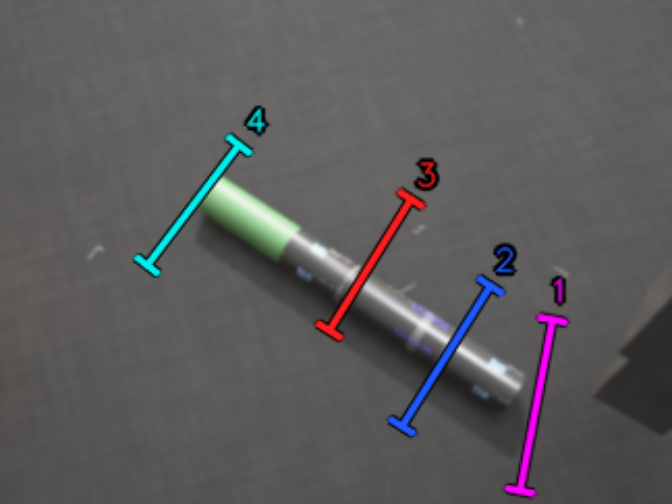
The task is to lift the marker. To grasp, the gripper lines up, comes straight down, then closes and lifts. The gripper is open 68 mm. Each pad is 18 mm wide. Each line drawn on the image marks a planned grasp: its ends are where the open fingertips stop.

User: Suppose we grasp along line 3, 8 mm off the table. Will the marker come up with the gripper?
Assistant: Yes.
